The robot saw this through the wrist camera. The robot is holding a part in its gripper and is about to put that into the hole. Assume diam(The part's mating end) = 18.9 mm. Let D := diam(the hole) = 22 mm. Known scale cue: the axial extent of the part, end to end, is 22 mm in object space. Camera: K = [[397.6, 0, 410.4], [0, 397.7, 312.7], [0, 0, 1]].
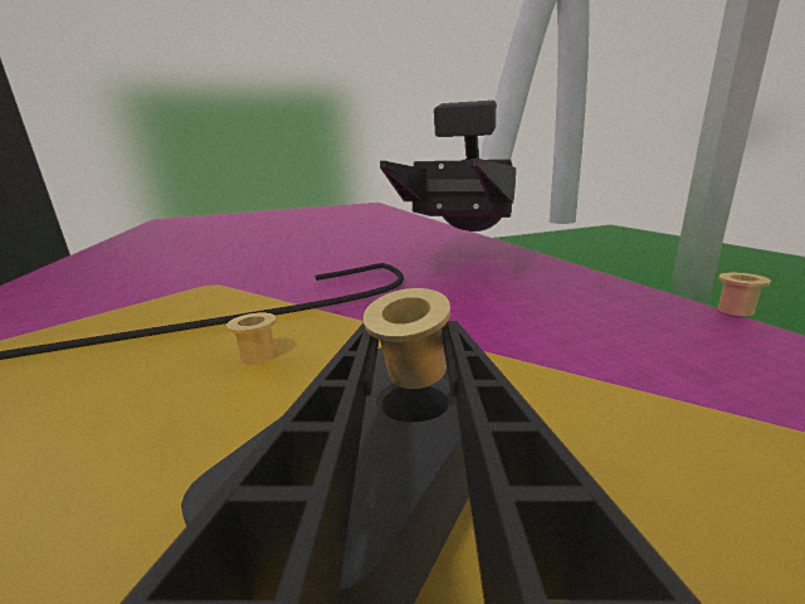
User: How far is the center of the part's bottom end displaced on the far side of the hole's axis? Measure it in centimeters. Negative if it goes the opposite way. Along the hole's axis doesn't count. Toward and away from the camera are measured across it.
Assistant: 0.2
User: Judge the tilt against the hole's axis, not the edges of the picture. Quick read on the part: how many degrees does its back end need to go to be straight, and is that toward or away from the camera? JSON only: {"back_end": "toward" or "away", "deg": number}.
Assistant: {"back_end": "away", "deg": 11}
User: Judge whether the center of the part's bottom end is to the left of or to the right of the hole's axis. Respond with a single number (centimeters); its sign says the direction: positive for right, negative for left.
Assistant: 0.1
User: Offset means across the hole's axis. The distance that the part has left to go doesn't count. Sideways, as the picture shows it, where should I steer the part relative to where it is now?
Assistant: Further left
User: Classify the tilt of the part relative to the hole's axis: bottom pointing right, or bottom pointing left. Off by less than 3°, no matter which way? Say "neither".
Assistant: right
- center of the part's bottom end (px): (417, 368)
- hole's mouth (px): (414, 398)
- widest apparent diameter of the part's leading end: 59 px
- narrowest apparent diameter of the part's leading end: 38 px
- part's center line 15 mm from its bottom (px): (410, 330)
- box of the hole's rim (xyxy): [381, 381, 448, 418]
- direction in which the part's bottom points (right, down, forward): [0.16, 0.84, 0.53]
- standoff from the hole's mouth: 1.0 cm
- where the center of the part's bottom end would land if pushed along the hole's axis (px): (418, 395)
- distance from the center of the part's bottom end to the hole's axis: 0.2 cm
